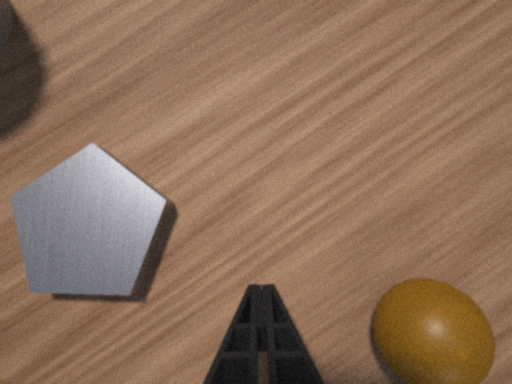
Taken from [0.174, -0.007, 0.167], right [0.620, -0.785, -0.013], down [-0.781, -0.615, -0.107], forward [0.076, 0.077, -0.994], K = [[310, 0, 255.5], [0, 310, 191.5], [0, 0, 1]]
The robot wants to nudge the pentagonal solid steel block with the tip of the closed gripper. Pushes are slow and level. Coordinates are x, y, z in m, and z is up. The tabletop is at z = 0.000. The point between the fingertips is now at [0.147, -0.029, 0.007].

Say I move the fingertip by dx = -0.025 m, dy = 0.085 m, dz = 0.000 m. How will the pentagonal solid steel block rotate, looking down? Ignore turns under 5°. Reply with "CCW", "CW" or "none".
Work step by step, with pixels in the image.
The push goes from [261, 296] to [101, 230].
In the image, it goes mostly left.
The center of mass is at [93, 224].
The push's line passes through the center of mass.
Pushing left, through the center of mass, slides it with almost no turn.
Answer: none
